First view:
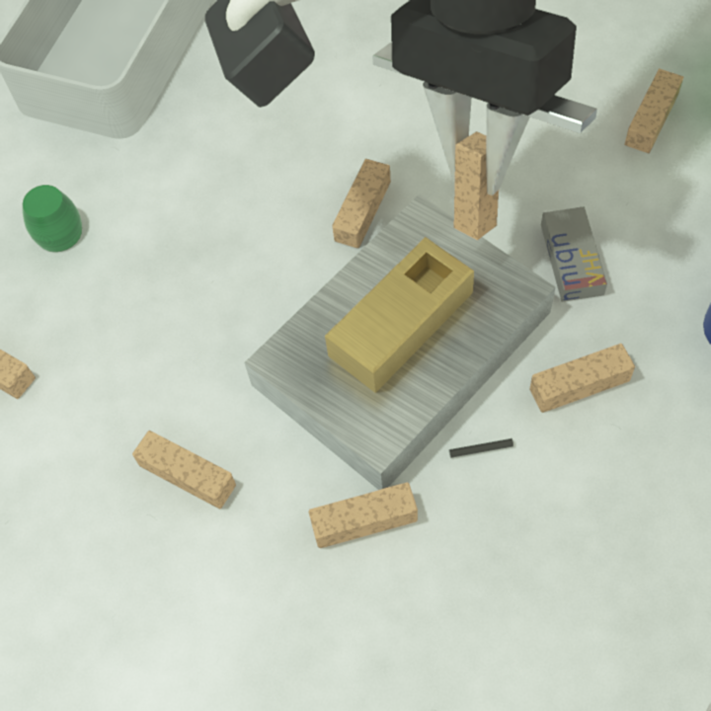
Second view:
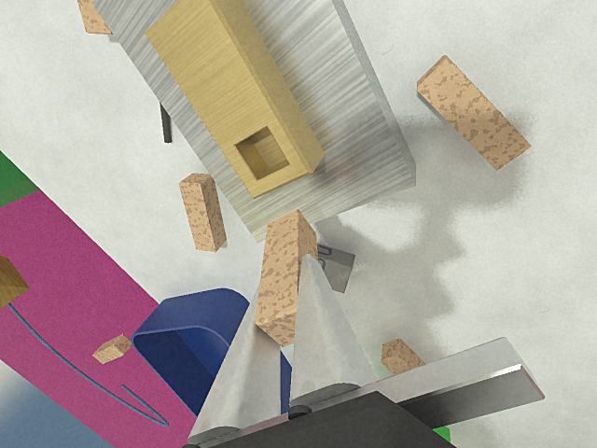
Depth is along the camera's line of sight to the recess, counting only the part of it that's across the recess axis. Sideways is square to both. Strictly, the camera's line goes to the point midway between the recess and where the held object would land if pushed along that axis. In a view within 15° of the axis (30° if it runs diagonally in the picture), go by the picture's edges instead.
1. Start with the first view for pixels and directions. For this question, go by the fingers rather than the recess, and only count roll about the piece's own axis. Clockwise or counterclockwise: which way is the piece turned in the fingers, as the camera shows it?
clockwise
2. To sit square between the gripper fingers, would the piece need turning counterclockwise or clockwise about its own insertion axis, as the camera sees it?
Counterclockwise
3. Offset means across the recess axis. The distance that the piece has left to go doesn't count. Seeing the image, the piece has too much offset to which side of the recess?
The right
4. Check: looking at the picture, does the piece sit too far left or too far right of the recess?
Too far right
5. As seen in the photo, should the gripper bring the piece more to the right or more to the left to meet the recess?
It should bring it more to the left.
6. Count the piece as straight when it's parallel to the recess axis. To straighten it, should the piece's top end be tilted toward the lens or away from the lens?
Toward the lens, 17 degrees.
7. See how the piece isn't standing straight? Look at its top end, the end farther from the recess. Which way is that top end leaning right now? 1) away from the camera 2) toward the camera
1
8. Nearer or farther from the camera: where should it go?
nearer
